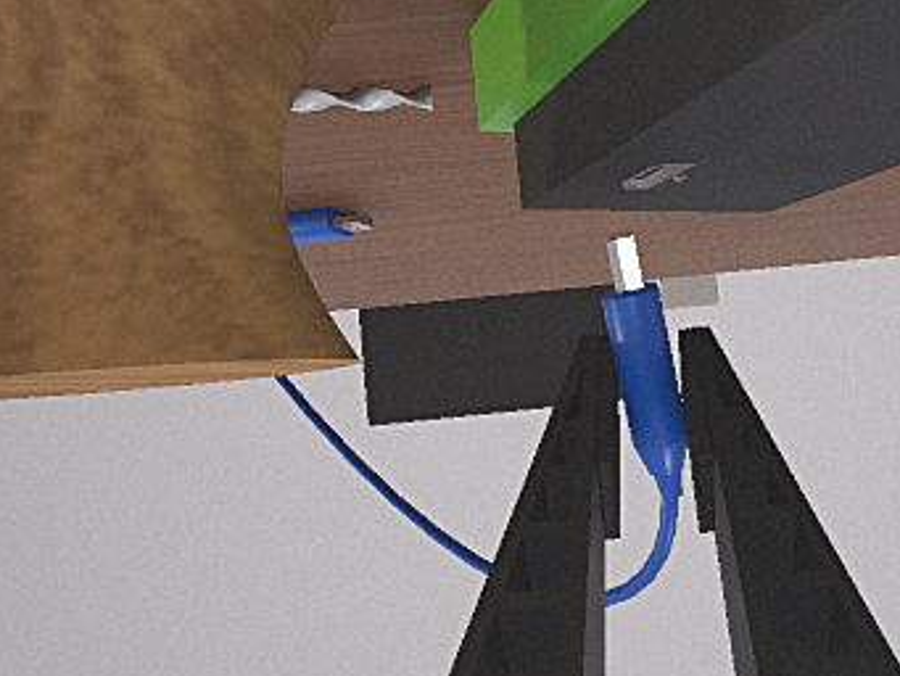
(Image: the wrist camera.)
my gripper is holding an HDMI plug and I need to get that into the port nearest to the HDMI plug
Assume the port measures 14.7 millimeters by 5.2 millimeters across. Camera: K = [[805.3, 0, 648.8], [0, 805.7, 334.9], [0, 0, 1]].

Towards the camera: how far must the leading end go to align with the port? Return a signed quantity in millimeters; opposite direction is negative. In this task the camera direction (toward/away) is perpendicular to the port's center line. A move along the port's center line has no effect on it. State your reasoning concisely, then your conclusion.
Leading end at (619, 237), port at (653, 176)
Gap along the axis ≈ 10.4 mm
Pushed straight in, it lands at (613, 177)
Its miss has a component of 2.8 px closer to the camera
Scale that way ≈ 1.41 px/mm
Offset = 2.8 / 1.41 = 2.0 mm
Final answer: -2.0

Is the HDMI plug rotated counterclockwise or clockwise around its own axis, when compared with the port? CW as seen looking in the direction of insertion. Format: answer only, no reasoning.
counterclockwise

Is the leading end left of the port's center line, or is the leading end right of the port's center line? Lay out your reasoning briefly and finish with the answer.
Leading end at (619, 237), port at (653, 176)
Gap along the axis ≈ 10.4 mm
Pushed straight in, it lands at (613, 177)
Its miss has a component of 39.8 px left
Scale that way ≈ 5.73 px/mm
Offset = 39.8 / 5.73 = 6.9 mm
Final answer: left

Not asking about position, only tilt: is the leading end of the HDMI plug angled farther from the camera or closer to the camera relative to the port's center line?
closer
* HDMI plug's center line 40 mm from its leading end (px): (664, 456)
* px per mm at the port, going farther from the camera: 1.4
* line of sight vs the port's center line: 76 deg
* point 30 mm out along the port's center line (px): (670, 346)
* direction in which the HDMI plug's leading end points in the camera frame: [-0.20, -0.97, -0.14]
